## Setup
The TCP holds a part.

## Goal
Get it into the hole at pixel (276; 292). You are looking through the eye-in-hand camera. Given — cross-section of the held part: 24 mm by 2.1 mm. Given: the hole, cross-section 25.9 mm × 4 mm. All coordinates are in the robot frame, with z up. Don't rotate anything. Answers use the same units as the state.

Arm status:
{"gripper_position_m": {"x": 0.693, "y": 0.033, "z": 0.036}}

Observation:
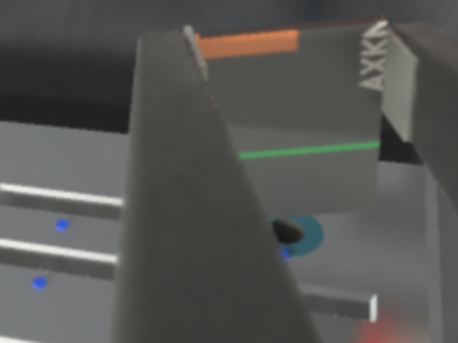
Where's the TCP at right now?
{"x": 0.693, "y": 0.033, "z": 0.036}
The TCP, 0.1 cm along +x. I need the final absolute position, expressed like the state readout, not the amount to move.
{"x": 0.694, "y": 0.033, "z": 0.036}
